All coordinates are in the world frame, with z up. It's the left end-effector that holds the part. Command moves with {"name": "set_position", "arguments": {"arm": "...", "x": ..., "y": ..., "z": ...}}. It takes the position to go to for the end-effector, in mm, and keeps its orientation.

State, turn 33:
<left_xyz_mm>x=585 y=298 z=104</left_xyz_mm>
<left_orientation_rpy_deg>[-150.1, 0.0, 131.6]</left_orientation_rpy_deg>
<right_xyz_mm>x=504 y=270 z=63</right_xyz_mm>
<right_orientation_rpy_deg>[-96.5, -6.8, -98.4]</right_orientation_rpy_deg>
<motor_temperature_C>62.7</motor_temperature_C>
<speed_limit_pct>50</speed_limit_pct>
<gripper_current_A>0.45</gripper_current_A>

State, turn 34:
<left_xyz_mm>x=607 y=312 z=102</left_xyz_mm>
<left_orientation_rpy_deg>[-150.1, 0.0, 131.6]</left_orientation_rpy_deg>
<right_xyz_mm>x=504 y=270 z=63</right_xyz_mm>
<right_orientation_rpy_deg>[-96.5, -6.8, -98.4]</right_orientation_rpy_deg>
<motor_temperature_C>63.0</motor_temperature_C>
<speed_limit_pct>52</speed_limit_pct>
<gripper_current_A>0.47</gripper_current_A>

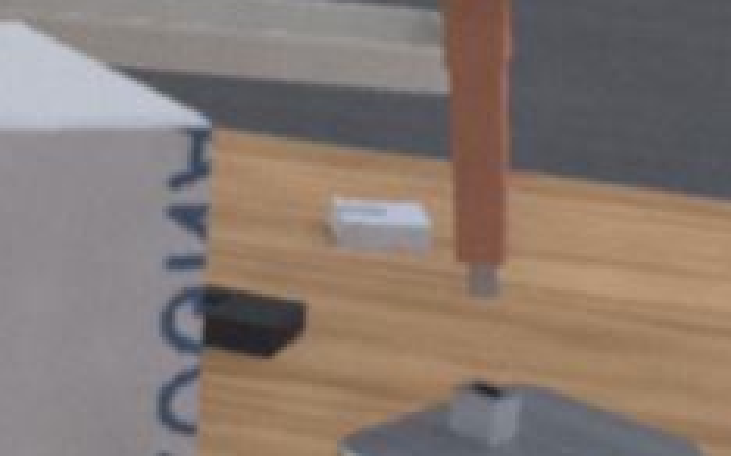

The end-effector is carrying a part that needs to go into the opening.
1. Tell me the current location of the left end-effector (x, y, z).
x=607 y=312 z=102
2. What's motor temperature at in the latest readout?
63.0 C
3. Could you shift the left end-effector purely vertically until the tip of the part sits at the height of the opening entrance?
{"name": "set_position", "arguments": {"arm": "left", "x": 607, "y": 312, "z": 88}}
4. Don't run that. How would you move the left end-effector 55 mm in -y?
{"name": "set_position", "arguments": {"arm": "left", "x": 607, "y": 257, "z": 102}}
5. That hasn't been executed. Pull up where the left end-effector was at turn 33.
x=585 y=298 z=104
